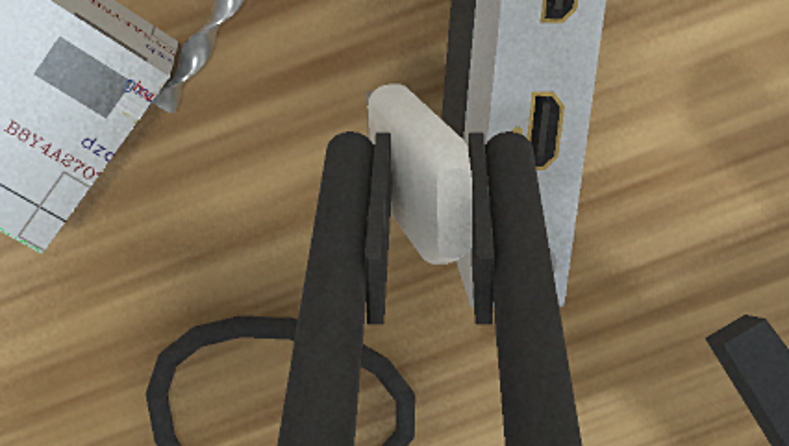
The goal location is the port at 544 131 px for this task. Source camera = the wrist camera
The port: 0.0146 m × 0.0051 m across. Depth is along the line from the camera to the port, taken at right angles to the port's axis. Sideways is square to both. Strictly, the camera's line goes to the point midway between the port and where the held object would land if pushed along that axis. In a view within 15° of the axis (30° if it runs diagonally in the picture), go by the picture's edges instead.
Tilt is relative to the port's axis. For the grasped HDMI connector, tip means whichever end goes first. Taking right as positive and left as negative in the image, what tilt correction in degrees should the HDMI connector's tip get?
10°
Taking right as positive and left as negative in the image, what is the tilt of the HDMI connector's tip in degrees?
-10°
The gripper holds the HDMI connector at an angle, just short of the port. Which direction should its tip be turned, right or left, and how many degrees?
Right, 10 degrees
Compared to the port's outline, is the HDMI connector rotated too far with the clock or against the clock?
against
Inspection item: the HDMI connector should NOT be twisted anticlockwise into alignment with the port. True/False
True
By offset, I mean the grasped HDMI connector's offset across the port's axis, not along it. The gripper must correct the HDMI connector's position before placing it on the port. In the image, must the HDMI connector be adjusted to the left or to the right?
To the right
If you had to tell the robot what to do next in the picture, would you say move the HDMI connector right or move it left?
I'd say move it right.
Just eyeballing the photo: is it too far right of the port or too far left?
It's too far left.
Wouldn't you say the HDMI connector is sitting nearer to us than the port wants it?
Yes
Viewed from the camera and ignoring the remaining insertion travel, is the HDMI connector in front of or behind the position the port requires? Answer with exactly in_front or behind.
in_front
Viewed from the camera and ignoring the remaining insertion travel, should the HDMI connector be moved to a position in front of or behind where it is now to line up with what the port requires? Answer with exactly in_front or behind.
behind
